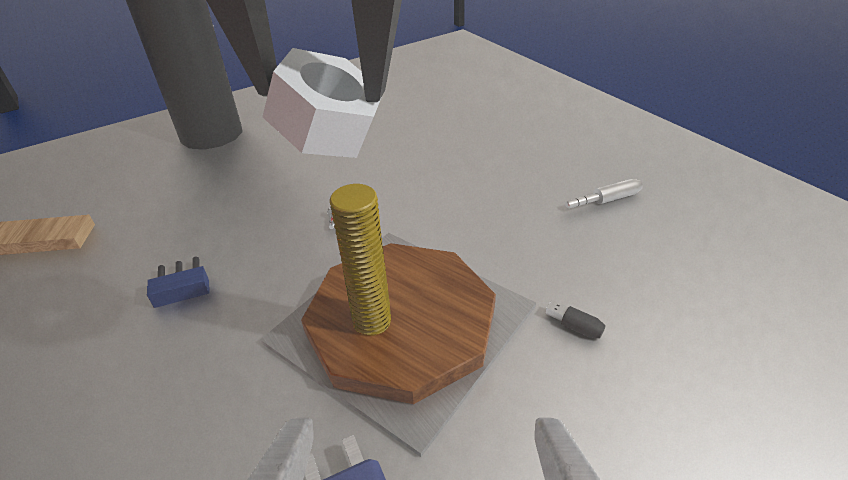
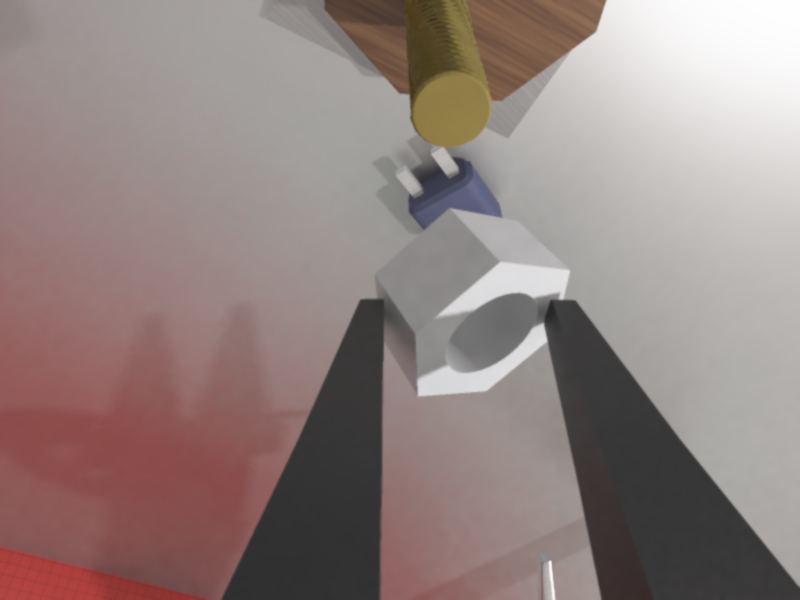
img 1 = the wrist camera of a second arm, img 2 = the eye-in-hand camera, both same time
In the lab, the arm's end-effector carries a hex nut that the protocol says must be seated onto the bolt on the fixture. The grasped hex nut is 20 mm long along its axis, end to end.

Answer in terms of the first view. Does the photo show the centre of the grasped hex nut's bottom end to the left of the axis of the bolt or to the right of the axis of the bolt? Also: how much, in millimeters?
Left, 10 mm

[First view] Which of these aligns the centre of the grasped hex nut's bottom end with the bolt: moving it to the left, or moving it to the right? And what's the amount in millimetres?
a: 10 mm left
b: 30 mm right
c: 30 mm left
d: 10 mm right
d

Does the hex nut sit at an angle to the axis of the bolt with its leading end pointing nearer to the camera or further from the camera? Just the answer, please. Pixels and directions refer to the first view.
Further

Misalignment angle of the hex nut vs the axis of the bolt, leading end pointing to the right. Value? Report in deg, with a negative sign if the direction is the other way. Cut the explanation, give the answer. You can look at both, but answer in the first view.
-24

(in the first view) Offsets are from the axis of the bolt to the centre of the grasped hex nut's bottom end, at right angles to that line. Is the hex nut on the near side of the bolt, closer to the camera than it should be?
Yes
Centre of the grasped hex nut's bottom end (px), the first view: [317, 124]
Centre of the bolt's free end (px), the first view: [353, 196]
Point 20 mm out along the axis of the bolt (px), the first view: [347, 161]
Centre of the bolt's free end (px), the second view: [451, 112]
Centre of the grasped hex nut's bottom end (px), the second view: [447, 279]
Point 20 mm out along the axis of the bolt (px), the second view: [456, 150]
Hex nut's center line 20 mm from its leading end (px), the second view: [491, 333]
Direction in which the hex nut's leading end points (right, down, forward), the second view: [-0.44, -0.63, 0.64]
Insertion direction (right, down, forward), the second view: [-0.01, -0.72, 0.69]
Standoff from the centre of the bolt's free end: 49 mm
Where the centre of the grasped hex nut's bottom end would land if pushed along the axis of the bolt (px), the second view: [436, 170]
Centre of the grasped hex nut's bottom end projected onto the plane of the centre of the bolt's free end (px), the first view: [335, 219]
